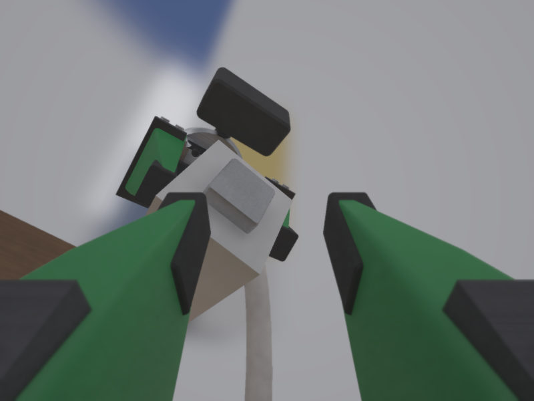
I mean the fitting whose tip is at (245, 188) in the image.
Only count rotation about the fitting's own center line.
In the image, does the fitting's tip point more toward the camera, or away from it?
Toward
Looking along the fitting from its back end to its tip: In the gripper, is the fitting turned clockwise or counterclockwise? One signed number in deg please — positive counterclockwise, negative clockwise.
18
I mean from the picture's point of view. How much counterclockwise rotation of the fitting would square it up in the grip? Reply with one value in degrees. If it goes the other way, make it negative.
18
